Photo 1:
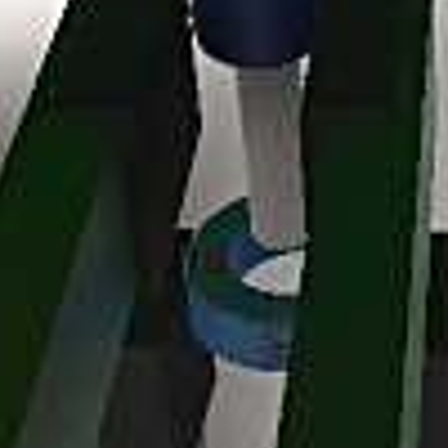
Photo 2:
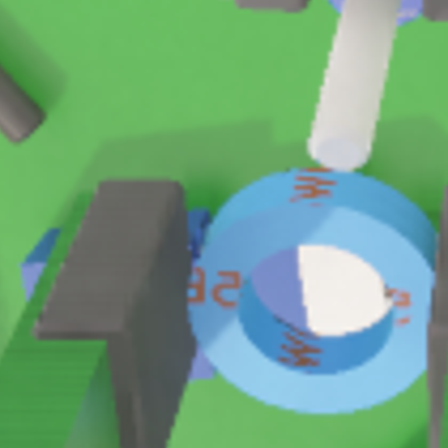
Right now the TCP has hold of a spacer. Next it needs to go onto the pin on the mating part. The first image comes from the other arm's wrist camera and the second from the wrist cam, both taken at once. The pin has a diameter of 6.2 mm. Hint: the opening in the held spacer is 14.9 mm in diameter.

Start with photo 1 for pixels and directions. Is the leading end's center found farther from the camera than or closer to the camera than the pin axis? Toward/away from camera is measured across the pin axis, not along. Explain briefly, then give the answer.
Photo 1: leading end at (297, 247), pin at (283, 231)
Photo 2: leading end at (325, 271), pin at (337, 153)
Let g be the gap along the axis, d the offset away from photo 1's camera, and s the offset to the right in photo 1
s ≈ 1.3 mm
In photo 1 it looks 1.9 mm out along the axis: 0.68 g - 0.74 d = 1.9
In photo 2 it looks 11.3 mm out along the axis: 0.7 g + 0.71 d - 0.01 s = 11.3
Solving: g = 9.7 mm, d = 6.4 mm
Final answer: Farther
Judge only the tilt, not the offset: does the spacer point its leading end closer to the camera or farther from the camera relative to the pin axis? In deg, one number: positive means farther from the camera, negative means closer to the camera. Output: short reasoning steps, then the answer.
Leading end at (297, 247)
10 mm back along its center line: (302, 324)
If it were straight, that would be at (302, 310)
The difference has a component of 14.4 px closer to the camera
At about 7.34 px/mm, that's 14.4 / 7.34 = 2.0 mm
Its back end leans asin(2.0 / 10) = 12° that way, so its leading end points farther from the camera
Final answer: 12
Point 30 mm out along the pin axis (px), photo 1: (300, 422)
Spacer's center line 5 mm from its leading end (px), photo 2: (317, 304)
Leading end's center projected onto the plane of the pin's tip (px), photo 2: (341, 200)
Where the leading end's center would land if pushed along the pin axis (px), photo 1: (291, 183)
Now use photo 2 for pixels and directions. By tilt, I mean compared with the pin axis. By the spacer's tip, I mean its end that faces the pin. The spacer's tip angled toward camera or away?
away
